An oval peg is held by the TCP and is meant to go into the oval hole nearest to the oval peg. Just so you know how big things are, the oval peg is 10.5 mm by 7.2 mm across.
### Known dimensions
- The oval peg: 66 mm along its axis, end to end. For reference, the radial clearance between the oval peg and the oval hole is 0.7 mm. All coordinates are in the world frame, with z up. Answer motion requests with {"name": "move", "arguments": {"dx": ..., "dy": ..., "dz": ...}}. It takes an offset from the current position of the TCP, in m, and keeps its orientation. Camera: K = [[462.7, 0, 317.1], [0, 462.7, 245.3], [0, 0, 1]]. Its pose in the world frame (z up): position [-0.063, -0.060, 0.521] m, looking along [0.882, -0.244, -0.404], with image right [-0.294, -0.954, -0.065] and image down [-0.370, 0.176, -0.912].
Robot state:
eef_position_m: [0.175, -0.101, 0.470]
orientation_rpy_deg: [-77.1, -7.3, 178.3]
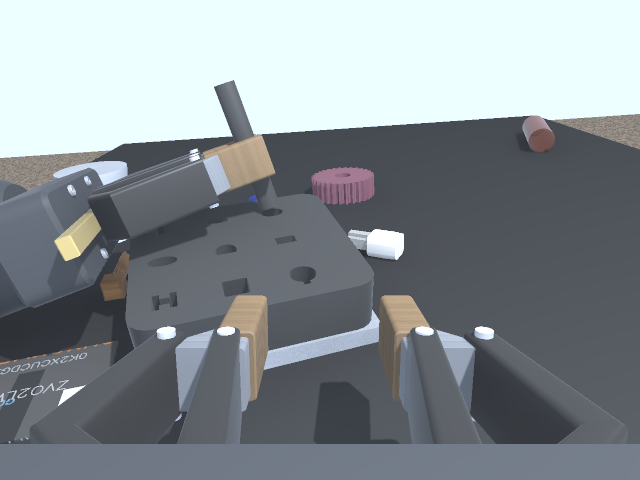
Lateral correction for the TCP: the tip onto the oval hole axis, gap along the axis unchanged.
{"name": "move", "arguments": {"dx": 0.000, "dy": -0.001, "dz": 0.000}}
